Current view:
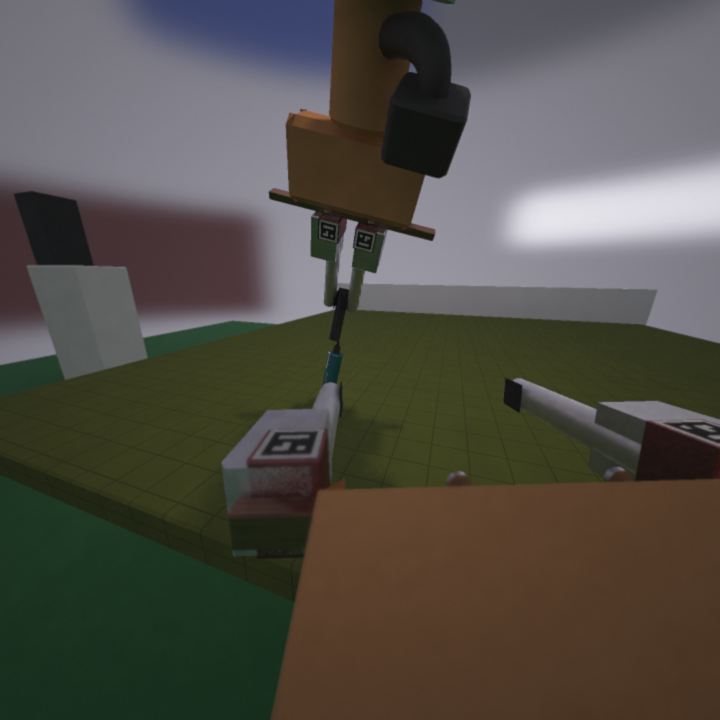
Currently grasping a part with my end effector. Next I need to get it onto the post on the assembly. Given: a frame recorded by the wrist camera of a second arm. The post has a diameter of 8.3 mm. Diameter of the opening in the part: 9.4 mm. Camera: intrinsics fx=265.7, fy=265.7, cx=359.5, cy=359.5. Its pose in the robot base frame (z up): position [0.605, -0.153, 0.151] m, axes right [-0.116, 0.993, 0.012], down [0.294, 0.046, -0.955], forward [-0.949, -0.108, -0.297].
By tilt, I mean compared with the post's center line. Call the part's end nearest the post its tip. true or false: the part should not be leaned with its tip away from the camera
false
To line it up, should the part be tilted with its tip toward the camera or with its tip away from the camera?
Tilt it 7° with its tip away from the camera.
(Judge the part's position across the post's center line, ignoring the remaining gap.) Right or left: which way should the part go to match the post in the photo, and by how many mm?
Right, 5 mm
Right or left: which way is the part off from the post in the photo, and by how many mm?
Left, 5 mm
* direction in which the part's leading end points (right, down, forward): [-0.22, 0.95, 0.23]
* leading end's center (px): x=334, y=340
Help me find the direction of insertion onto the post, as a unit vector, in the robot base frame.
[-0.03, -0.22, -0.98]
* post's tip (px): x=338, y=341
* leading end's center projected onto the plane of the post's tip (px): x=333, y=341
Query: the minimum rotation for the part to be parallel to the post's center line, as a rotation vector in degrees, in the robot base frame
[-1, 7, -1]
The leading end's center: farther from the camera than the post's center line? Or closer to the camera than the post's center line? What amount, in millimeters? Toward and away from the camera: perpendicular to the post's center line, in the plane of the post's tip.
Hard to tell from this view: somewhere between 7 mm closer and 8 mm farther. A closer look or another angle would help.
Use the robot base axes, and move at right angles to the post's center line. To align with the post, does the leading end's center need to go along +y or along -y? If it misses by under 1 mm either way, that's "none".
+y
